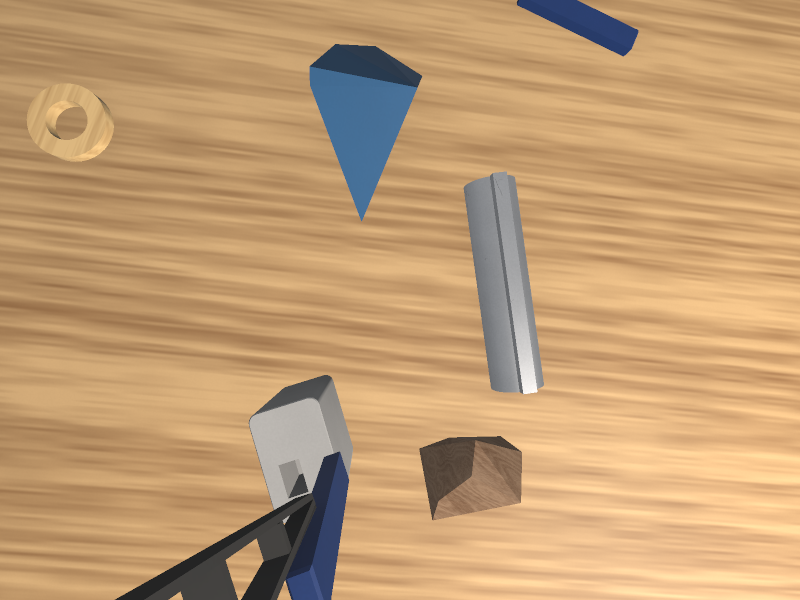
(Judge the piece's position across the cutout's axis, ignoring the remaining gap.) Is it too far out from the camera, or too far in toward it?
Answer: Too far in toward the camera, 9.1 mm.

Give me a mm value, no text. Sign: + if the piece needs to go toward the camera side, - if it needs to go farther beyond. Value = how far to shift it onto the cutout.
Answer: -9.1

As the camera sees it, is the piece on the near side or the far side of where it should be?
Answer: the near side

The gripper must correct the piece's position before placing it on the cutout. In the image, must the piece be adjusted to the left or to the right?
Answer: To the left

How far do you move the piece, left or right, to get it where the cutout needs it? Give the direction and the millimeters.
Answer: 14.3 mm left
